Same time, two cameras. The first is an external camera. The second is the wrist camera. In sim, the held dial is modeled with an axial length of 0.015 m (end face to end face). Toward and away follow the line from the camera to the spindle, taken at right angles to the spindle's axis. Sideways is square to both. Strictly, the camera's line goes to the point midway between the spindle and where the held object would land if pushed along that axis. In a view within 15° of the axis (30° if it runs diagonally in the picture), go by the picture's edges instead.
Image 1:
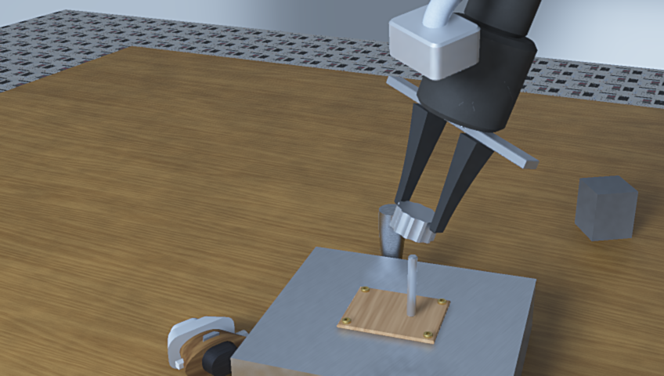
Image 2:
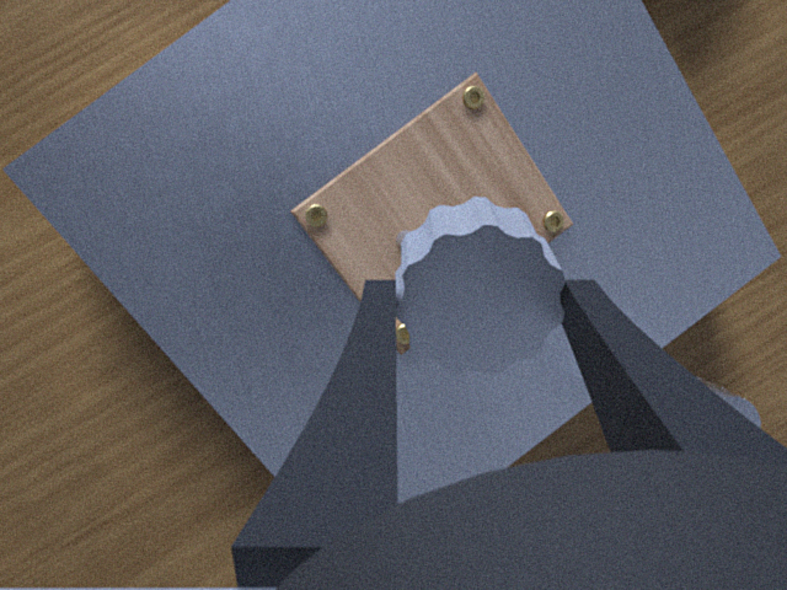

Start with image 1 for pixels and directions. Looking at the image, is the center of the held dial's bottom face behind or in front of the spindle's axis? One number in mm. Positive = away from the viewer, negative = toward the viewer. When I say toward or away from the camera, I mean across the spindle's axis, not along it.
0.8
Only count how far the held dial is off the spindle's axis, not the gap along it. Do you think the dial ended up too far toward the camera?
No
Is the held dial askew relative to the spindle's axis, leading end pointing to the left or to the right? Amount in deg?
19° left
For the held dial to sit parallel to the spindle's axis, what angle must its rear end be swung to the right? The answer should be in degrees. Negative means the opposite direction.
-19
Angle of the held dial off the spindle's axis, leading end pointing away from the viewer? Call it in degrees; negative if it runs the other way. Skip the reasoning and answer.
-4
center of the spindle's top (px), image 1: x=412, y=255
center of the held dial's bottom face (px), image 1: x=411, y=231
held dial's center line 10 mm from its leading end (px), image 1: x=416, y=218
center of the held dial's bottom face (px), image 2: x=472, y=270
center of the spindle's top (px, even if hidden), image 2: x=443, y=261
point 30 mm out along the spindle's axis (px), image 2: x=481, y=282
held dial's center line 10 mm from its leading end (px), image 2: x=477, y=292
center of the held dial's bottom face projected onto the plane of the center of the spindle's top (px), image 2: x=449, y=259
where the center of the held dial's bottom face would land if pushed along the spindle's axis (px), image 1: x=411, y=255
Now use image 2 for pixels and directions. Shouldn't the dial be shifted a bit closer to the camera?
Yes
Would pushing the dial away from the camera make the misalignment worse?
Yes
